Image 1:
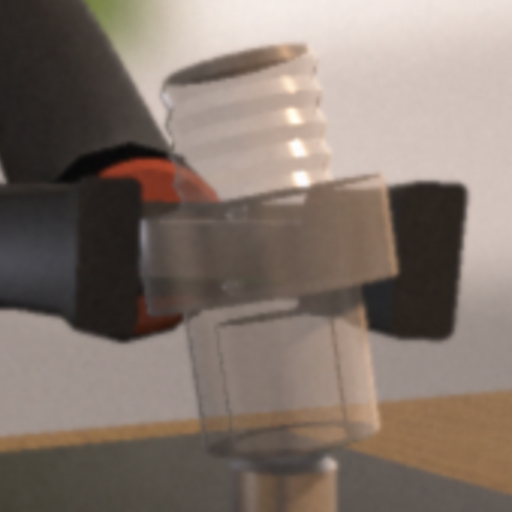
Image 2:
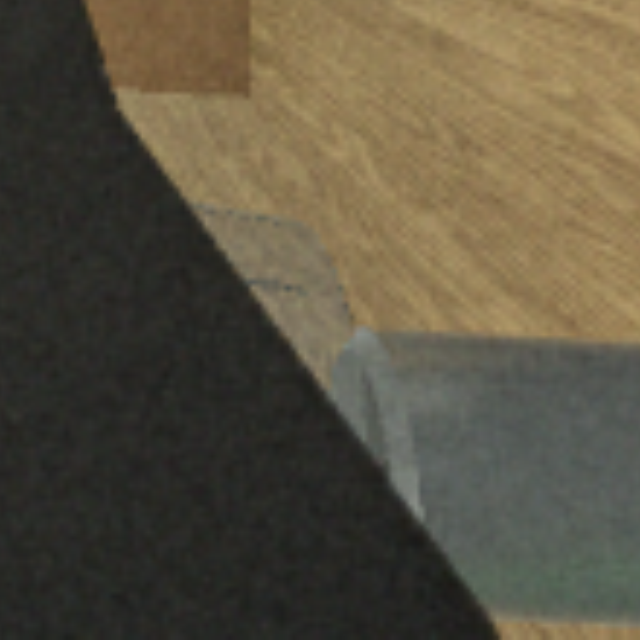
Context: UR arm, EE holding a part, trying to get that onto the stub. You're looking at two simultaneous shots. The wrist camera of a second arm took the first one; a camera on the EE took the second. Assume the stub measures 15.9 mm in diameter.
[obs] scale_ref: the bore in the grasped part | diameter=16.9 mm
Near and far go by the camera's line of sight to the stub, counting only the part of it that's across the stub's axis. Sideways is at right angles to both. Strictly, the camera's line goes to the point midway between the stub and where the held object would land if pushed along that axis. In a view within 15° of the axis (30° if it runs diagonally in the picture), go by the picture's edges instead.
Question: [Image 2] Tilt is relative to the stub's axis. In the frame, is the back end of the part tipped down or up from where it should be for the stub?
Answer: up
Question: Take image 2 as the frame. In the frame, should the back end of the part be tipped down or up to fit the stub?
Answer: down
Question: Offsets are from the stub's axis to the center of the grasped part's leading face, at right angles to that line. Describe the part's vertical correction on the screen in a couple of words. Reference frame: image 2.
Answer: Move it down
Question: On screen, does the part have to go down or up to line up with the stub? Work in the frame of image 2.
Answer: Down
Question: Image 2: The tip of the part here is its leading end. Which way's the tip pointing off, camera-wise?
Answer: Away from the camera.
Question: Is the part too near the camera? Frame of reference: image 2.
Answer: No
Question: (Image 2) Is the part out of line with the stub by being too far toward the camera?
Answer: No
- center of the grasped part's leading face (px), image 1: (289, 438)
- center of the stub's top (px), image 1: (282, 455)
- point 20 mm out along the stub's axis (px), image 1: (281, 326)
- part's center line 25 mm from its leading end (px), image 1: (266, 274)
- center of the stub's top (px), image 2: (359, 464)
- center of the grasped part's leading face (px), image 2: (296, 426)
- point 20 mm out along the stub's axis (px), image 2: (73, 450)
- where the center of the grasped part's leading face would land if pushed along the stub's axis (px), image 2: (342, 428)
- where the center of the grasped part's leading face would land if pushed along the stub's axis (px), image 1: (290, 460)
